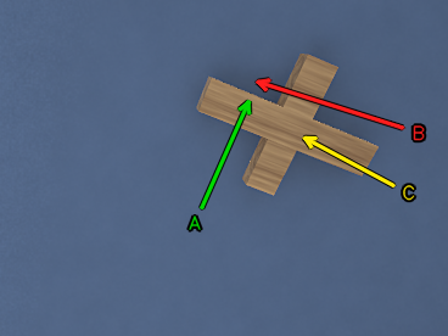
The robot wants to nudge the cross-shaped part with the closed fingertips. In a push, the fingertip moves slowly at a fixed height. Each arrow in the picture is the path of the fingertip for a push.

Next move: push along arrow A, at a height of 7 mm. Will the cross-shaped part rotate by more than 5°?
Yes

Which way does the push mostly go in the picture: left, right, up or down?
up

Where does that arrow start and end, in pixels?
From [201, 207] to [248, 102]
